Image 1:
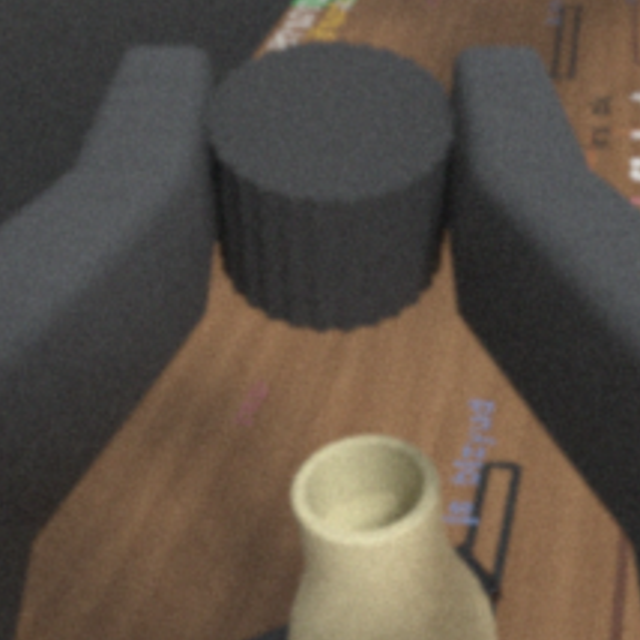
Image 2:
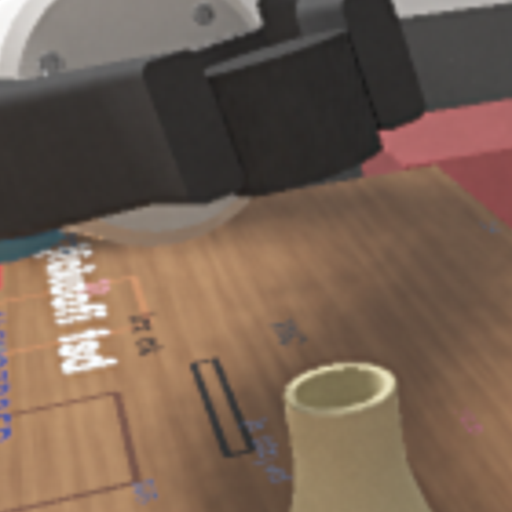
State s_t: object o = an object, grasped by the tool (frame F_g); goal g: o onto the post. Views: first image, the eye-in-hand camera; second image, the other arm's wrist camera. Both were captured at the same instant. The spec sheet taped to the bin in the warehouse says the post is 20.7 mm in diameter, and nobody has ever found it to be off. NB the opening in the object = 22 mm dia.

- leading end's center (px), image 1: [331, 245]
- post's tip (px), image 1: [364, 486]
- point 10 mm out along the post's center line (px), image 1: [356, 440]
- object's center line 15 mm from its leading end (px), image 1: [331, 152]
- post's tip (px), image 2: [339, 387]
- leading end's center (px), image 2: [309, 170]
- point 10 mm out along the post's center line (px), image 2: [332, 338]
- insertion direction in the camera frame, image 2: [0.07, 0.90, 0.42]
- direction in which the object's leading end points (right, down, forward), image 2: [0.28, 0.90, 0.33]
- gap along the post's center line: 42 mm
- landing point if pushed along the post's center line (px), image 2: [340, 391]
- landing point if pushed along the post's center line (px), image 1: [369, 477]
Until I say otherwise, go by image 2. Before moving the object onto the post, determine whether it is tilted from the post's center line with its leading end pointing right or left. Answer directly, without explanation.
right
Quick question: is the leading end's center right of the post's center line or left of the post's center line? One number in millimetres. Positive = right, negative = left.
0
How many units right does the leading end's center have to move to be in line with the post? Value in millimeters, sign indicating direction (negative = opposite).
0
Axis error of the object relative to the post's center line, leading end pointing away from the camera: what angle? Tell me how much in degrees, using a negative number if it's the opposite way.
-7
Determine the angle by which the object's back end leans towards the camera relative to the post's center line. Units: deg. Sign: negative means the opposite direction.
-7
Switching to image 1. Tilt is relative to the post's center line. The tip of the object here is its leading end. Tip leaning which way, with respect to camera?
Away from the camera.
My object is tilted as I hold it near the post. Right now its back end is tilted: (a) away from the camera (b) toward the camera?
b
